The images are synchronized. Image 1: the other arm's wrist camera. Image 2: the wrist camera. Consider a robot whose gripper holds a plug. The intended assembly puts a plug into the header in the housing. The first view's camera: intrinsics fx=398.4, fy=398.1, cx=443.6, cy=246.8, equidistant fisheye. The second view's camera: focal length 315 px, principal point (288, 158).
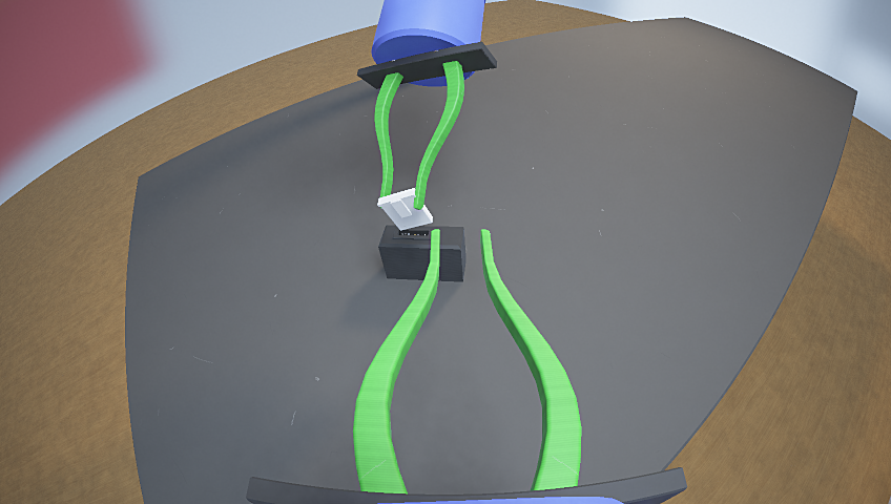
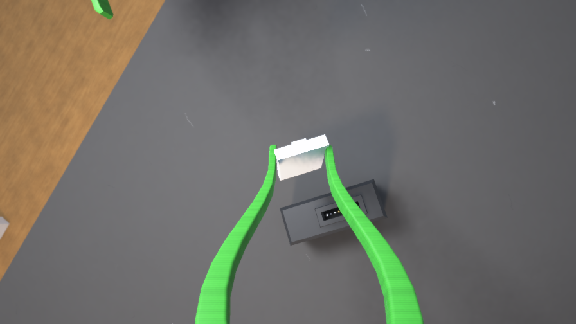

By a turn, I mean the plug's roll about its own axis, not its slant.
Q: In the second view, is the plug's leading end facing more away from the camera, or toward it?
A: away
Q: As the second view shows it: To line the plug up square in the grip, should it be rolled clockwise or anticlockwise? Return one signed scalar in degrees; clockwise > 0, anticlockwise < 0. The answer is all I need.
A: +18
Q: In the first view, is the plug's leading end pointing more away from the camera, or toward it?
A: away
